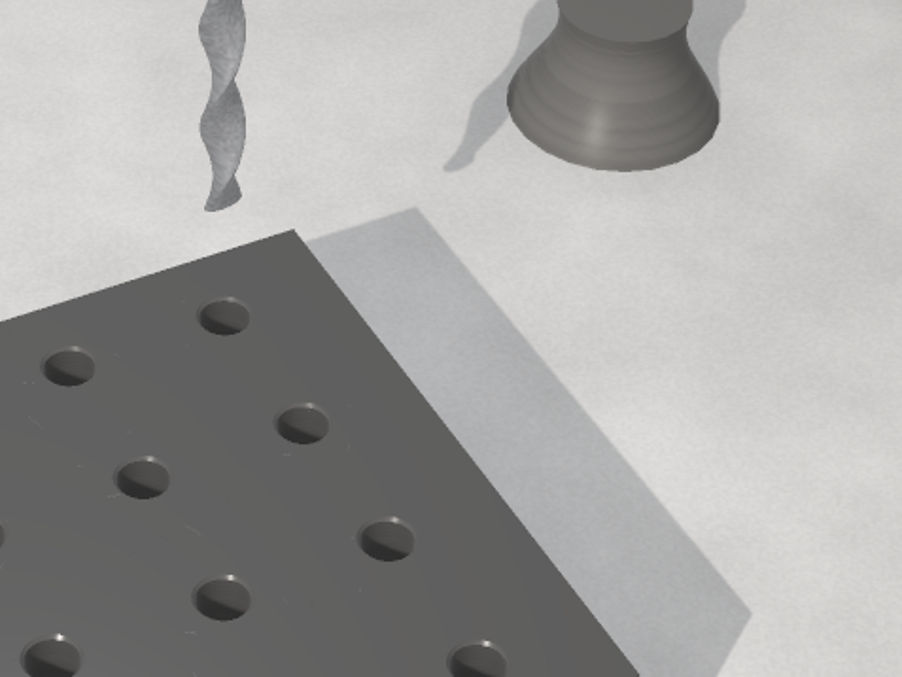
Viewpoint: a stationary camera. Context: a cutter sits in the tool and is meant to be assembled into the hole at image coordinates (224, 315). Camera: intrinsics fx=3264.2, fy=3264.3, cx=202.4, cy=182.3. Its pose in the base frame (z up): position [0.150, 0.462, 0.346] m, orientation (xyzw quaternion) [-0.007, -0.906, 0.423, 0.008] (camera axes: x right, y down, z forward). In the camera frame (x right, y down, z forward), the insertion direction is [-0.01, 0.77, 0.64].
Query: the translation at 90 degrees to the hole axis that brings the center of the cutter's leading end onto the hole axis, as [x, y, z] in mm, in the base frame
[-0.8, -9.1, 0.0]
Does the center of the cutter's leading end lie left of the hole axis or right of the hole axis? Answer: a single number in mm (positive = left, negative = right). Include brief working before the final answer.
Lower end at (222, 201), hole at (224, 315)
Gap along the axis ≈ 28.8 mm
Pushed straight in, it lands at (220, 359)
Its miss has a component of 3.7 px left
Scale that way ≈ 7.15 px/mm
Offset = 3.7 / 7.15 = 0.5 mm
Answer: 0.5
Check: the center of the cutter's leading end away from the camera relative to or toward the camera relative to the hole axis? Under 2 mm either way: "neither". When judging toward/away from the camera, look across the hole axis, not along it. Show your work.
Lower end at (222, 201), hole at (224, 315)
Gap along the axis ≈ 28.8 mm
Pushed straight in, it lands at (220, 359)
Its miss has a component of 44.2 px toward the camera
Scale that way ≈ 4.85 px/mm
Offset = 44.2 / 4.85 = 9.1 mm
Answer: toward
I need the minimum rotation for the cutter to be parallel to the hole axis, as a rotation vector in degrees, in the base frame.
[-3, -1, 0]
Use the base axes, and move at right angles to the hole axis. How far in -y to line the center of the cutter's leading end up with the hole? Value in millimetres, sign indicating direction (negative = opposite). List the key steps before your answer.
Move right ≈ 0.5 mm, along [-1.00, 0.04, 0.00]
Move away from the camera ≈ 9.1 mm, along [-0.04, -1.00, 0.00]
y: 0.5 × 0.04 + 9.1 × -1.0 = -9.1 mm
Answer: 9.1
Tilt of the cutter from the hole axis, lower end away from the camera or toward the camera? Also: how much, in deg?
3° toward
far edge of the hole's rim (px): (224, 298)
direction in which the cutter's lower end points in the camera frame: [0.01, 0.80, 0.60]
